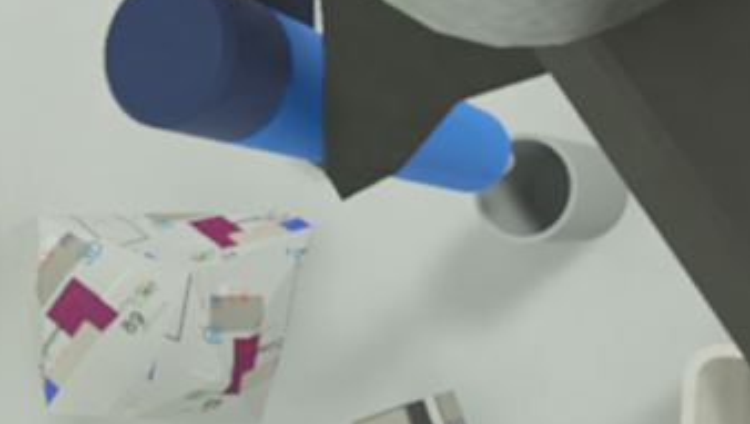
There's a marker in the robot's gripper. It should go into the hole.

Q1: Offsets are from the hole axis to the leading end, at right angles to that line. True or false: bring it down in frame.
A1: True
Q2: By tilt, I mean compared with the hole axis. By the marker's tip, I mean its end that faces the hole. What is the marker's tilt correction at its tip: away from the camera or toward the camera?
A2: The tip needs 7° toward the camera.
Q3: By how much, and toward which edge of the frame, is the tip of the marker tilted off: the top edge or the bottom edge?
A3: 3° toward the bottom edge
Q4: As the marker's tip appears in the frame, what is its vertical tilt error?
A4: Tip tilted down
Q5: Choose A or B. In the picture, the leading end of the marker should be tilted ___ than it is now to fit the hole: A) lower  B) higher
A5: B
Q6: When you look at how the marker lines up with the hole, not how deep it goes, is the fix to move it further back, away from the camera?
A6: No
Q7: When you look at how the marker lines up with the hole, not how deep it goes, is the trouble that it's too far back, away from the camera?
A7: Yes
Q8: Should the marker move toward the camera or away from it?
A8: toward
